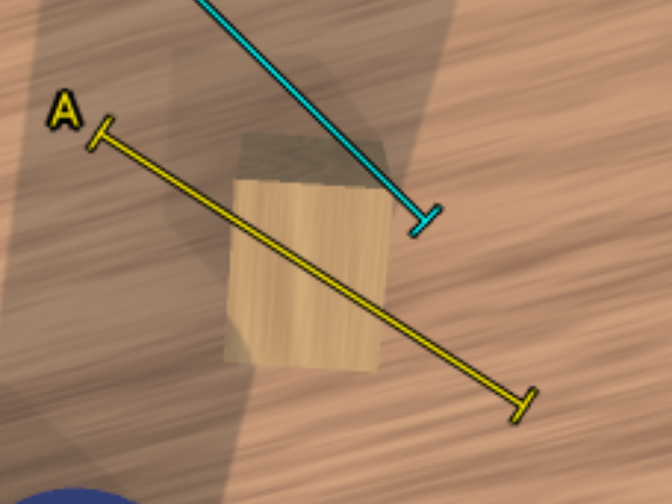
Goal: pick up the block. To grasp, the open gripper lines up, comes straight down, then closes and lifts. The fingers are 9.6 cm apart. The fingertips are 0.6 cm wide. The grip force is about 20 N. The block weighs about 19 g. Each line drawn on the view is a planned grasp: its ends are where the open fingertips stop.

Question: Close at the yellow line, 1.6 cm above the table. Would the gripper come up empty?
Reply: No
